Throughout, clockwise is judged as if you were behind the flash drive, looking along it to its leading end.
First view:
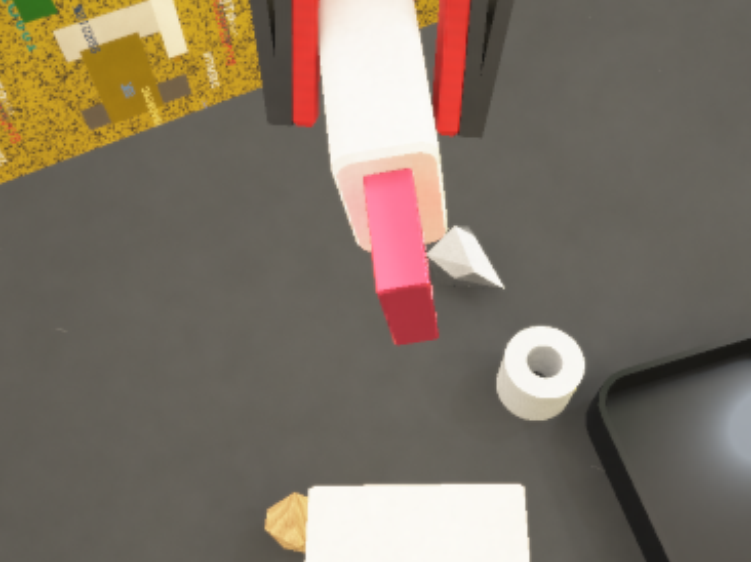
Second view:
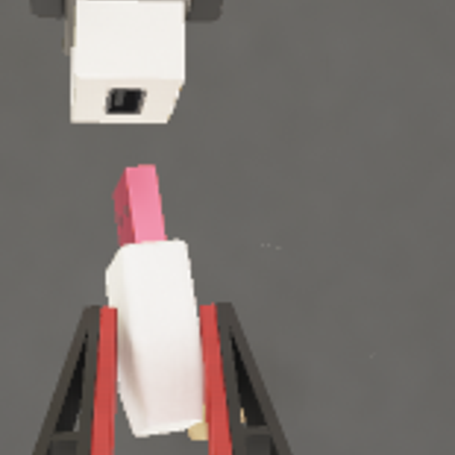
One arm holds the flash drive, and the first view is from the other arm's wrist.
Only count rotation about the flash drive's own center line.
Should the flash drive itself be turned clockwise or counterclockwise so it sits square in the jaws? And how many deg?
11 degrees counterclockwise

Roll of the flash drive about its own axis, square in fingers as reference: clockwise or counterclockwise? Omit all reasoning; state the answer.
clockwise
